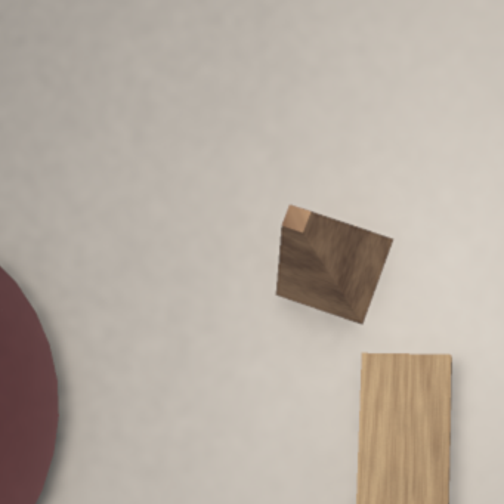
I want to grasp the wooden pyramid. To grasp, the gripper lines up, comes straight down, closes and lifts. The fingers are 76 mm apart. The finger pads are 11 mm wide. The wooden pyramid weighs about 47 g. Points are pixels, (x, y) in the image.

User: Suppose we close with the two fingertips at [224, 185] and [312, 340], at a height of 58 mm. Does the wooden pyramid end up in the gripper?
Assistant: No
